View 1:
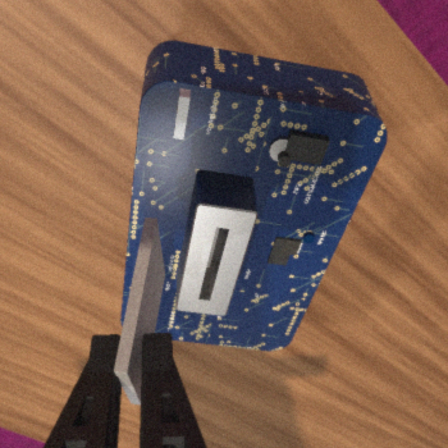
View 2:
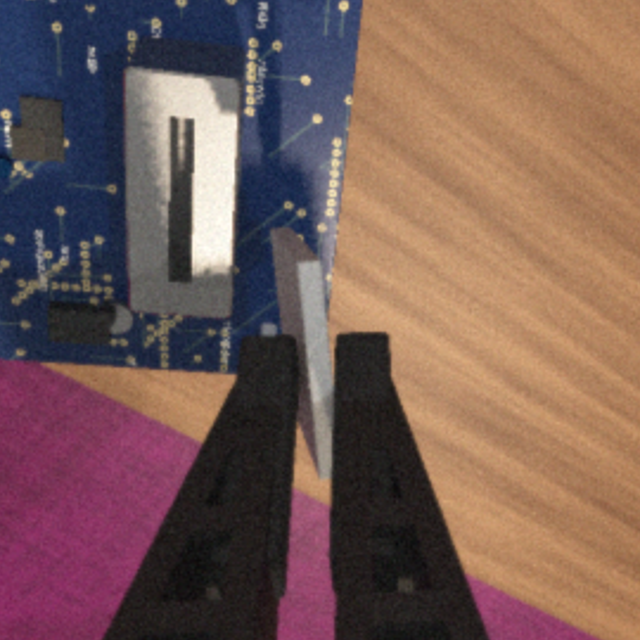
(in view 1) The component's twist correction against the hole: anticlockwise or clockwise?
The twist correction is clockwise.

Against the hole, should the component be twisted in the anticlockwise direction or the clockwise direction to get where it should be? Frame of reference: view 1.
clockwise

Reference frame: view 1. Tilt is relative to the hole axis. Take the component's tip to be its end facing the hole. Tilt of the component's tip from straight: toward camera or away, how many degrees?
Toward, 19.9°

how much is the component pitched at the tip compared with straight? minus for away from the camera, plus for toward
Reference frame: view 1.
+19.9°

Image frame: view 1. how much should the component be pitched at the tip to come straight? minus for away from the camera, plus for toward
-19.9°

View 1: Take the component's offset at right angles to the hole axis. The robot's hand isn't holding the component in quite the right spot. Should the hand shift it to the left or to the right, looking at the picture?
It should shift it to the right.

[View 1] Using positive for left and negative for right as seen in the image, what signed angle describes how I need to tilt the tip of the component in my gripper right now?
7.4°

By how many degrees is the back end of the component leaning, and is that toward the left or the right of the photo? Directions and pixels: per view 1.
7.4°, toward the left.

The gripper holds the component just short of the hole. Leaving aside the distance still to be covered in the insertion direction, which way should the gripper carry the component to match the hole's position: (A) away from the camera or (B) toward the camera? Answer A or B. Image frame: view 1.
A

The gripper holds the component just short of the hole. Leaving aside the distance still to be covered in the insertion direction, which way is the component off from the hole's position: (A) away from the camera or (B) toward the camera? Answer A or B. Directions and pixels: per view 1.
B

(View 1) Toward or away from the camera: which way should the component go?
Away from the camera
